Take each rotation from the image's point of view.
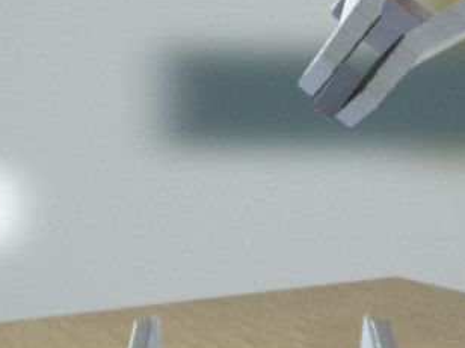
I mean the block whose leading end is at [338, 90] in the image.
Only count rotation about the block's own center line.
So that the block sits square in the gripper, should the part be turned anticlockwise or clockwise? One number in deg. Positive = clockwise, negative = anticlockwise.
+5

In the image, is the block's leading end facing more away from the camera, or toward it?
toward
